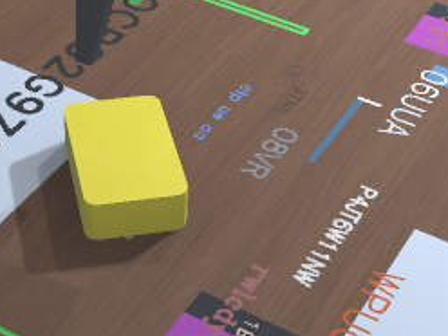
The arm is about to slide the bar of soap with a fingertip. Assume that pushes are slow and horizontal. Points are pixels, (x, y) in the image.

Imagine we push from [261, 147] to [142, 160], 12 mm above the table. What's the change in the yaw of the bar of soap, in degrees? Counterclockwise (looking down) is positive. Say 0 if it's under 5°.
0
